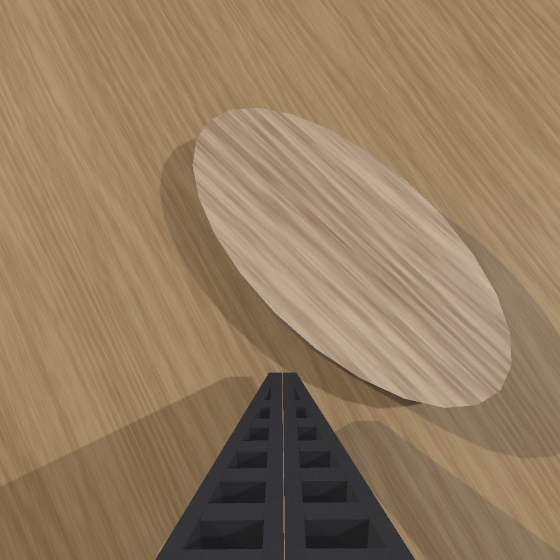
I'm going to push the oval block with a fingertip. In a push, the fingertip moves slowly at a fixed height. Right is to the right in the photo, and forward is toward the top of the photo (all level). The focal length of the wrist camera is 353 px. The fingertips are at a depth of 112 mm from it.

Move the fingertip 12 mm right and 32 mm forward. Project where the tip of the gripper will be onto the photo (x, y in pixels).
[317, 290]

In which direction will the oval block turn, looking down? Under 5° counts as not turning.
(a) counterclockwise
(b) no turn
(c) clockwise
b
